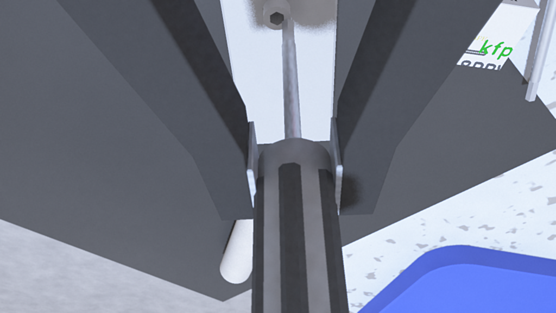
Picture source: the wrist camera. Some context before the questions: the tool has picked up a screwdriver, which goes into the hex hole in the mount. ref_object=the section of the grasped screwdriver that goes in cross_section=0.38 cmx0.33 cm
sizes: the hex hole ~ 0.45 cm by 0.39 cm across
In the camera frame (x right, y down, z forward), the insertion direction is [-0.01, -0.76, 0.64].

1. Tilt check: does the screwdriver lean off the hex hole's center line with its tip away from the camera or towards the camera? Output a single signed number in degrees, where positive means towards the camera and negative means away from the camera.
0.0
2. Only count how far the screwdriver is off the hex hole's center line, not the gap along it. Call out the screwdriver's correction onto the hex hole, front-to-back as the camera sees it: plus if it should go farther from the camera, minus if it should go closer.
-1.7 mm
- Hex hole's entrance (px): [276, 18]
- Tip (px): [287, 23]
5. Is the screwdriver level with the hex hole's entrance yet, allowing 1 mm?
Yes
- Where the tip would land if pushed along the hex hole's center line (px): [287, 23]
